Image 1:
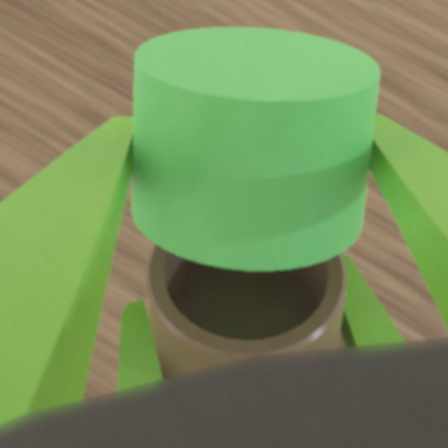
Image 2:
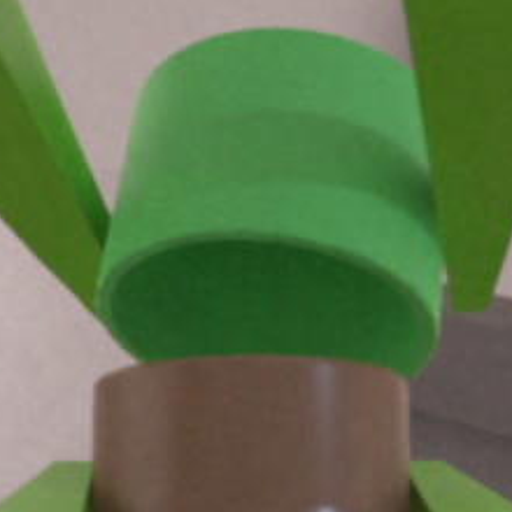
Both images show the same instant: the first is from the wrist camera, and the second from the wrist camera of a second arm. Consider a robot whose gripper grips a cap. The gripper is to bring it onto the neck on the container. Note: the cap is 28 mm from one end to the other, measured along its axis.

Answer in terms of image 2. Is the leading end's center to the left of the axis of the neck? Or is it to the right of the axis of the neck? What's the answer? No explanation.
Right
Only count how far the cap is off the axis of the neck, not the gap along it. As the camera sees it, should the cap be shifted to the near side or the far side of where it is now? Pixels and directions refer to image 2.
the near side
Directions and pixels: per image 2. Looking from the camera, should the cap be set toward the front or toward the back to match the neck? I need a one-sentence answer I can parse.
It should be set toward the front.
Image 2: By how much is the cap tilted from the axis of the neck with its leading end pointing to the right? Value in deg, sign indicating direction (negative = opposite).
-7
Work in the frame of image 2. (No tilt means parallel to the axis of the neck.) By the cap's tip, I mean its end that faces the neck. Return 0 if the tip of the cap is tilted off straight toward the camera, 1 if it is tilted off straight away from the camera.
0
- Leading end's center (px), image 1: [246, 210]
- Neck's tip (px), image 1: [246, 268]
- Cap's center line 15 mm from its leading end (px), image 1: [252, 131]
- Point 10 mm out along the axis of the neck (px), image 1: [247, 230]
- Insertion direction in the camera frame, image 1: [-0.01, 0.80, 0.60]
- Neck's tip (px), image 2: [249, 382]
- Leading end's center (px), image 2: [264, 328]
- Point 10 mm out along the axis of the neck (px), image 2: [248, 295]
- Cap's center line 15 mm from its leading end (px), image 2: [278, 223]
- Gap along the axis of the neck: 7.5 mm
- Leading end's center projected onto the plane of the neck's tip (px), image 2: [264, 391]
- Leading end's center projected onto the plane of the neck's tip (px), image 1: [245, 238]
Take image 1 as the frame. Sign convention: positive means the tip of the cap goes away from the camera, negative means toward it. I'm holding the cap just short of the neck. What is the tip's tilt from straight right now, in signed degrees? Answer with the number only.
-20
